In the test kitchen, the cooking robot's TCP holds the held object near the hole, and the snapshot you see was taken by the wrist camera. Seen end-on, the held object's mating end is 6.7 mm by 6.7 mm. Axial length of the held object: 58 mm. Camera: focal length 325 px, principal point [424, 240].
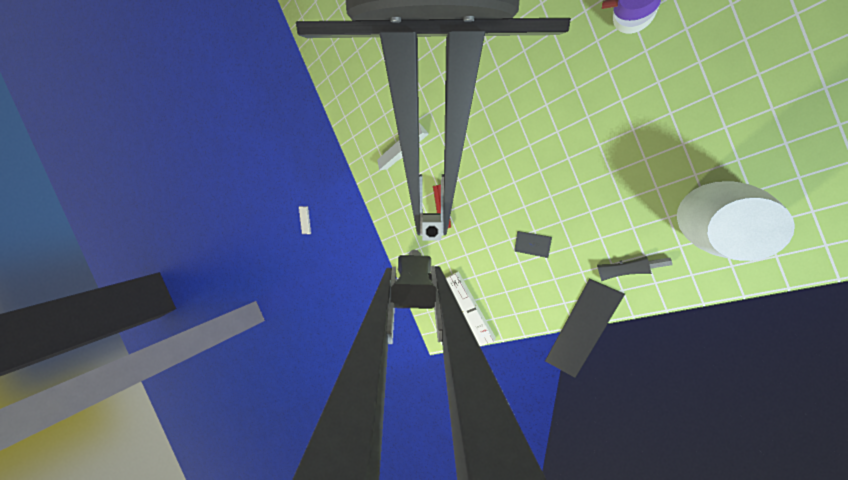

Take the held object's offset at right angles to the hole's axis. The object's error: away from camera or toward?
Away from the camera.
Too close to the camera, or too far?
Too far.
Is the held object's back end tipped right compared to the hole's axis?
yes
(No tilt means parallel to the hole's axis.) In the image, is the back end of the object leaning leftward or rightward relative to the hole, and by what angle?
Rightward, 2°
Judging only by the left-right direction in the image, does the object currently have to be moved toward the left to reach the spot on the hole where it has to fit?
No
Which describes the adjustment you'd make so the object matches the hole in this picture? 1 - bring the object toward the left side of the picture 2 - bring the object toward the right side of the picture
2
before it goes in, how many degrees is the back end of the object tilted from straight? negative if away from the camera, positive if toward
+8°
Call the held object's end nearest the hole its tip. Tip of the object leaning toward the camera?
No
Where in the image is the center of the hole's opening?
[431, 231]
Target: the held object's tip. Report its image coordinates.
[414, 255]
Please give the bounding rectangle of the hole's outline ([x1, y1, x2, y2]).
[426, 226, 437, 237]
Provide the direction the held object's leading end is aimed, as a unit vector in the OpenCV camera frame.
[-0.02, -0.20, 0.98]
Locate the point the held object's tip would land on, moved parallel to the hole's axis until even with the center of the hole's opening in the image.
[416, 237]
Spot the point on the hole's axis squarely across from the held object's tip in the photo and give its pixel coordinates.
[432, 249]
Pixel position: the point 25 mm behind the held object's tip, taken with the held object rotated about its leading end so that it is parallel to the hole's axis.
[412, 276]
